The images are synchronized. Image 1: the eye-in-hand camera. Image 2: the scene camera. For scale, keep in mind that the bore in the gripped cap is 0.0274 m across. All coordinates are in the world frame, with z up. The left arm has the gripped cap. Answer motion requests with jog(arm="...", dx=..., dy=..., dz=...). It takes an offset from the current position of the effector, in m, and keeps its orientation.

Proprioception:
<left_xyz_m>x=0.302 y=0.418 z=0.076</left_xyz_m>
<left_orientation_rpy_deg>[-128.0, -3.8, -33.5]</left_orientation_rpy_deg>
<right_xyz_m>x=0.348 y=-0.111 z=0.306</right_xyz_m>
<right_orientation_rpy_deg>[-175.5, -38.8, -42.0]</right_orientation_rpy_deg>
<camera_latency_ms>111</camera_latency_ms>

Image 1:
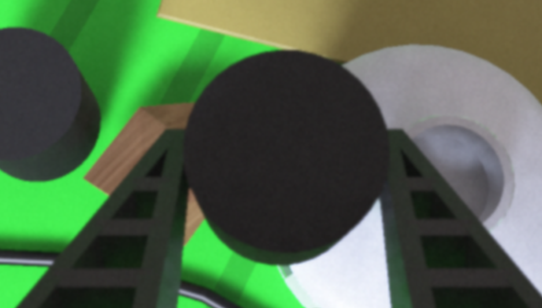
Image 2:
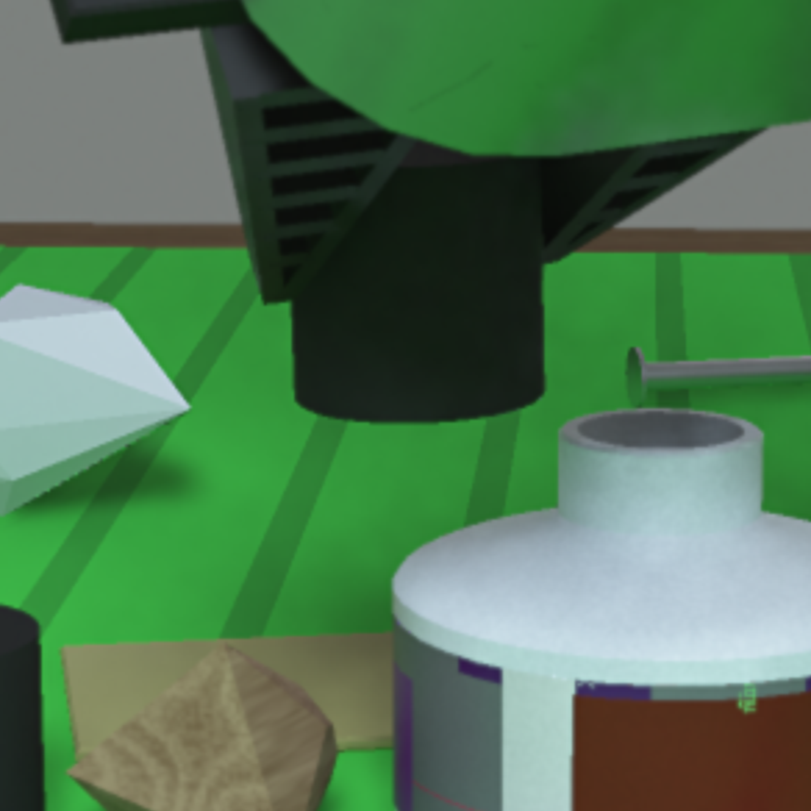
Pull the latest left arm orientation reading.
[-128.0, -3.8, -33.5]
